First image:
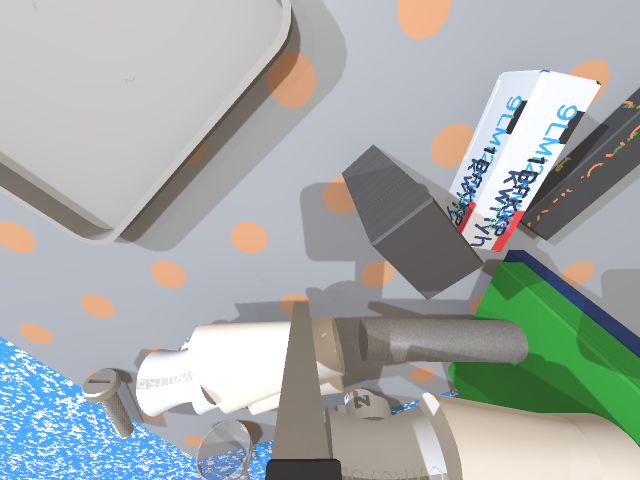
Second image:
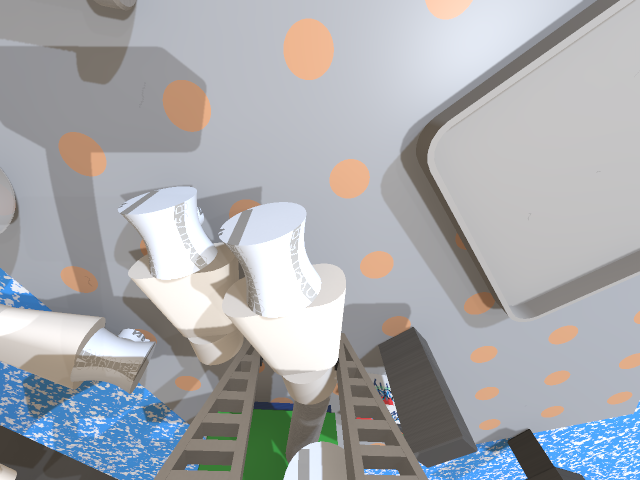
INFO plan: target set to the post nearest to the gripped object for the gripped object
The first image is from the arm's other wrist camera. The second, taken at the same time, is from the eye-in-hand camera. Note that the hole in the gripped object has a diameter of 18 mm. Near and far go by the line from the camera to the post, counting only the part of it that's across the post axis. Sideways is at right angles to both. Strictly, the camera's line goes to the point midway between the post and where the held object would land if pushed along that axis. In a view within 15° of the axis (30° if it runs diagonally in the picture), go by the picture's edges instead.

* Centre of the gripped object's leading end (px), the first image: (338, 343)
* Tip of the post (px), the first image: (362, 339)
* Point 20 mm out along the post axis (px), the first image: (316, 338)
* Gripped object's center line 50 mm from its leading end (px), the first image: (229, 366)
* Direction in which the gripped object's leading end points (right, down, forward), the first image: [0.97, -0.24, -0.10]
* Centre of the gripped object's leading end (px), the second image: (311, 377)
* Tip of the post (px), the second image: (313, 390)
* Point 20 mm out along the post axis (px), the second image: (319, 364)
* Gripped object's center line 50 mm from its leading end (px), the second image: (287, 301)
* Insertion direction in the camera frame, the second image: [-0.13, 0.86, 0.50]
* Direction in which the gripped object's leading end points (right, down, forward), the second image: [0.18, 0.84, 0.51]
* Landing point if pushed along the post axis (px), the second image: (308, 390)
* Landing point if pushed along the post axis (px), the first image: (362, 343)
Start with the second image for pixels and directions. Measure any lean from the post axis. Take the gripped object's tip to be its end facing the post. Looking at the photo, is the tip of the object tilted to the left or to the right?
To the right.
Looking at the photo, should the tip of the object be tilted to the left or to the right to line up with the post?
To the left.
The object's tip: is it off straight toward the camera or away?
Away, by 5°.
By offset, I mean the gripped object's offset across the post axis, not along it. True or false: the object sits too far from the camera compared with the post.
False
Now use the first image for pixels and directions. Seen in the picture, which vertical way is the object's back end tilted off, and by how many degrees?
Down, 12°
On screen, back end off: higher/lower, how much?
Lower, 12°
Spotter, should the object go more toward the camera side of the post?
Yes
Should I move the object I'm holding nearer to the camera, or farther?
I should move it nearer.
